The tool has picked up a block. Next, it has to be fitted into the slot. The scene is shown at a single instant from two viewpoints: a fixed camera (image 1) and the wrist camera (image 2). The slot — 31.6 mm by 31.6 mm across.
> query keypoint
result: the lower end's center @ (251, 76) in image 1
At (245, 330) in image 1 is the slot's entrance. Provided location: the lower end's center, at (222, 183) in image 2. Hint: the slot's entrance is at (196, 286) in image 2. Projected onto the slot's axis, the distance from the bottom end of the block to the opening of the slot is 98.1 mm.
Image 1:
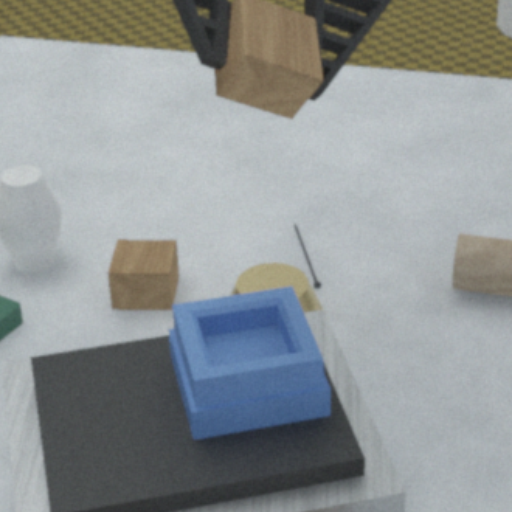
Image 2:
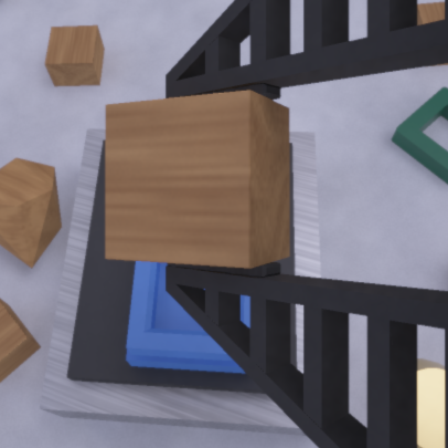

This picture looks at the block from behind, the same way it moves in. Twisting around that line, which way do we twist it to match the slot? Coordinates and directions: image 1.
Counterclockwise.
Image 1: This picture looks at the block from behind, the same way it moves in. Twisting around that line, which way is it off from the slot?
Clockwise.
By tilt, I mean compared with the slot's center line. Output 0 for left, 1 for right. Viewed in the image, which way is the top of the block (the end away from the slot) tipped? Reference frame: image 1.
1
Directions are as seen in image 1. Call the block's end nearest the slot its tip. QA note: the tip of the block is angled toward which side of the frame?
Left
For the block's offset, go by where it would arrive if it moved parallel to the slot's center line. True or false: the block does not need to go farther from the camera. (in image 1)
True
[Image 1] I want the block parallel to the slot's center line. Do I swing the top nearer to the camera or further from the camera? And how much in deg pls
further, 20°
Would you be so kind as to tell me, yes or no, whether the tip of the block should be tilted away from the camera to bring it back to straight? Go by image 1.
No
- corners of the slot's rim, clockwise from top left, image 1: (196, 313), (277, 300), (296, 349), (211, 363)
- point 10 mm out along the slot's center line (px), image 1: (244, 309)
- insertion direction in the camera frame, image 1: [0.01, 0.84, 0.55]
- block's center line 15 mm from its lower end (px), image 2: (188, 181)
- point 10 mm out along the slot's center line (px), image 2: (194, 278)
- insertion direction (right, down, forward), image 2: [0.09, 0.44, 0.89]
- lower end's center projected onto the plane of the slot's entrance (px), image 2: (225, 310)
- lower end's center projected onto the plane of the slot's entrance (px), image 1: (260, 310)
